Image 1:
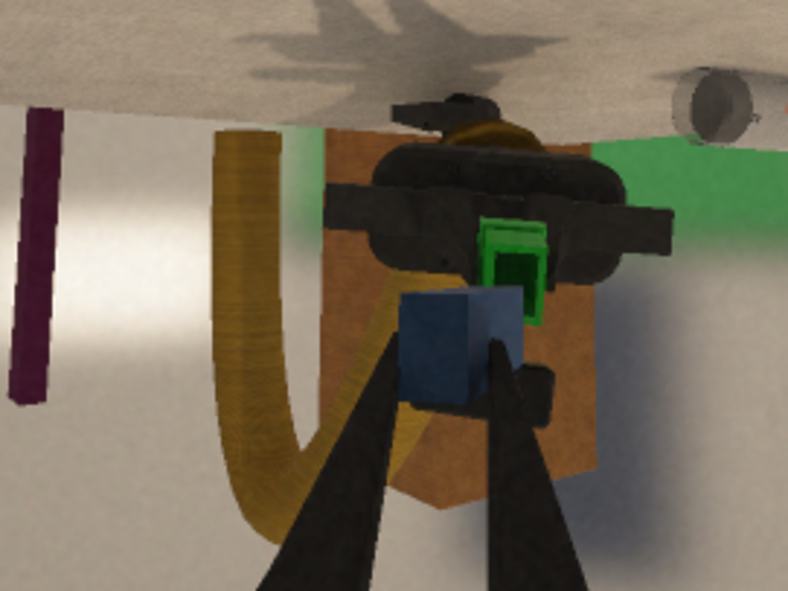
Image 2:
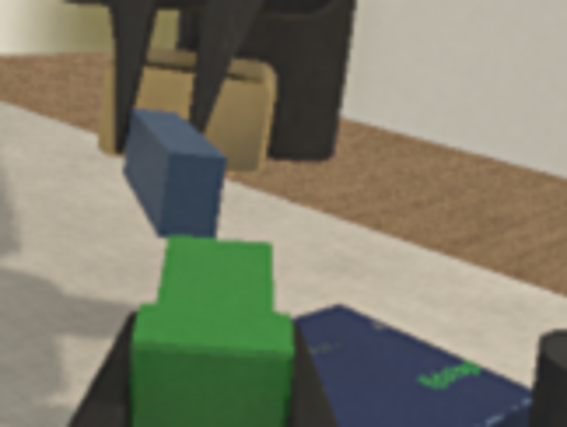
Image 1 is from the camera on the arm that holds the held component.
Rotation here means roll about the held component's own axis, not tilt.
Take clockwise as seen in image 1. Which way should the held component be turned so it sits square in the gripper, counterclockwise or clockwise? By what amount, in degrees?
Clockwise, 3.8°

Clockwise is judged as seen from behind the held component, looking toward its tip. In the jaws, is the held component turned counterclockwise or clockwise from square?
Counterclockwise

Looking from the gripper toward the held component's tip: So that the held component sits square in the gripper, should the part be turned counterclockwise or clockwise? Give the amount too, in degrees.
Clockwise, 3.8°
